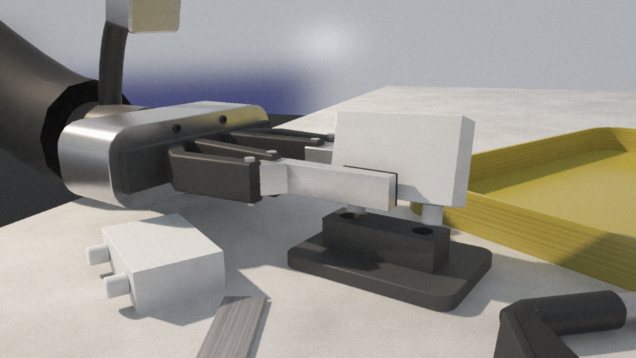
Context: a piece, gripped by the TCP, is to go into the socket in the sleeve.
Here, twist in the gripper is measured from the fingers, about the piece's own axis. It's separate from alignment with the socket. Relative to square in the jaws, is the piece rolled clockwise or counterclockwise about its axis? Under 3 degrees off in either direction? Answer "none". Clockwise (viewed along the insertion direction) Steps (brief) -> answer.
Across its bottom, its midline runs from (348, 211) to (440, 226)
Square in the fingers, that would run from (348, 211) to (440, 226)
So it's rolled about 0°
So: none
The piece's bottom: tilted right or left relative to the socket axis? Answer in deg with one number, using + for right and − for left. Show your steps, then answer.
Bottom at (391, 218)
30 mm back along its center line: (400, 148)
If it were straight, that would be at (393, 149)
The difference has a component of 6.9 px right
At about 2.4 px/mm, that's 6.9 / 2.4 = 2.9 mm
Its upper end leans asin(2.9 / 30) = 6° that way, so its bottom points left
So: -6
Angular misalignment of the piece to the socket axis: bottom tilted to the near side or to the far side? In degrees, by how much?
Near side, 16 degrees
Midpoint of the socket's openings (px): (384, 222)
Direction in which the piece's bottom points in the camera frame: [-0.12, 0.99, 0.01]
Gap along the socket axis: 2.7 mm
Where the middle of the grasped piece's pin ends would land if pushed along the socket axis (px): (391, 224)
